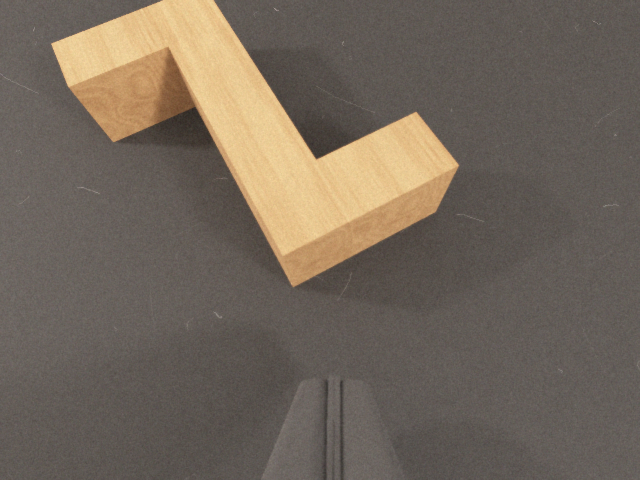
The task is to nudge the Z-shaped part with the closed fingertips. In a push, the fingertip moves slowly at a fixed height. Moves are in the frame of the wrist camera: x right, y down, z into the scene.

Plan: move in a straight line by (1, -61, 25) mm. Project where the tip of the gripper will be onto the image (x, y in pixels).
(334, 192)

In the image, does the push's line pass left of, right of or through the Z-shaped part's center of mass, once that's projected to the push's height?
Right of it

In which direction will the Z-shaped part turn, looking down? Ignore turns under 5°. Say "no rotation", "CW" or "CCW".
CCW

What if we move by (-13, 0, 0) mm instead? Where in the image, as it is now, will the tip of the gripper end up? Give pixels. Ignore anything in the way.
(290, 394)
